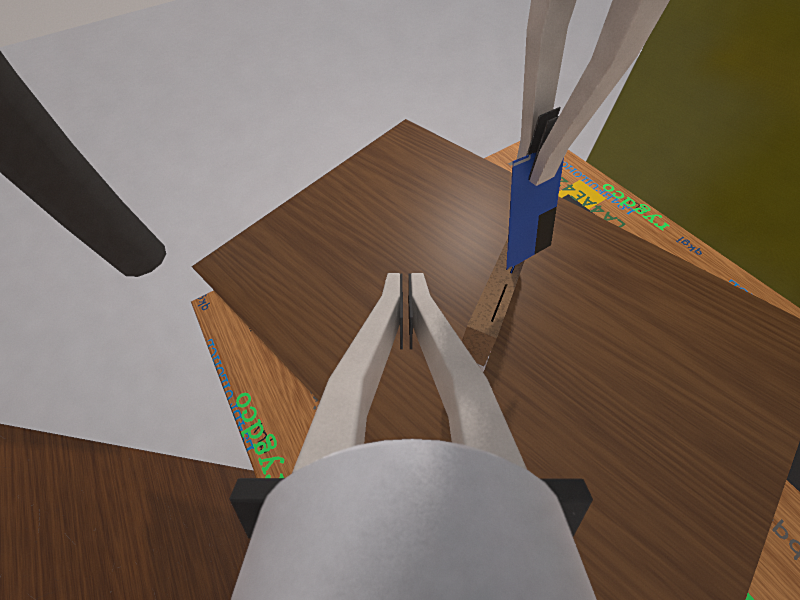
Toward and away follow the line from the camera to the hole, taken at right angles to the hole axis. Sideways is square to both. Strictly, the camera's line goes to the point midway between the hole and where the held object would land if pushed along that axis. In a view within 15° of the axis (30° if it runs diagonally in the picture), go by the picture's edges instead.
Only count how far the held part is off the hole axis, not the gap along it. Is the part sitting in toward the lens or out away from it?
out

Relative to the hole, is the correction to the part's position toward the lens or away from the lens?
Toward the lens

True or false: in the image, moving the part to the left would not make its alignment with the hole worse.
True

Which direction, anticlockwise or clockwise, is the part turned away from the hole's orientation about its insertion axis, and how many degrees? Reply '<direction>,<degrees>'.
clockwise,30

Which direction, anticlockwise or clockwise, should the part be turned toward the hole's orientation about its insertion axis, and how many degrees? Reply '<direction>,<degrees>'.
anticlockwise,30

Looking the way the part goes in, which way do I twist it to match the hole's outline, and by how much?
Counterclockwise, 30°

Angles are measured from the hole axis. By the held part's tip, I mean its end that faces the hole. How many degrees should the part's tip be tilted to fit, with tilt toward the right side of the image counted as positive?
-15°
